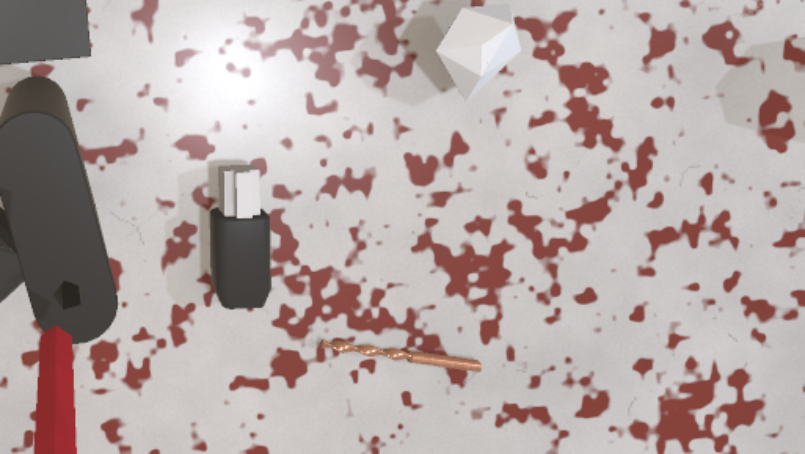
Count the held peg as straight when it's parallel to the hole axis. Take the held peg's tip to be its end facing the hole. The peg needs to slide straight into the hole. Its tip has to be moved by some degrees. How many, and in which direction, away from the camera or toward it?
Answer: 2.0 degrees, toward the camera.
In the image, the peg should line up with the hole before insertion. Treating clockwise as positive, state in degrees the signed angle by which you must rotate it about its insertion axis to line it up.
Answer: -15.2°
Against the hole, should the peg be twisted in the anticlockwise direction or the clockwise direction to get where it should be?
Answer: anticlockwise
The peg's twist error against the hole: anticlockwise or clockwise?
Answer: The twist error is clockwise.
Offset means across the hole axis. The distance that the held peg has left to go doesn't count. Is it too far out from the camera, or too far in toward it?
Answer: Too far out from the camera, 3.9 mm.
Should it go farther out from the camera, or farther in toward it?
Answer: Farther in toward the camera, 3.9 mm.
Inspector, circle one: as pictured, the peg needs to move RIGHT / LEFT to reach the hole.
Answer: Right
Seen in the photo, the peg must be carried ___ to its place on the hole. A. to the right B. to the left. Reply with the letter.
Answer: A
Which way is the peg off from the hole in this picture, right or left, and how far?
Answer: Left, 3.5 mm
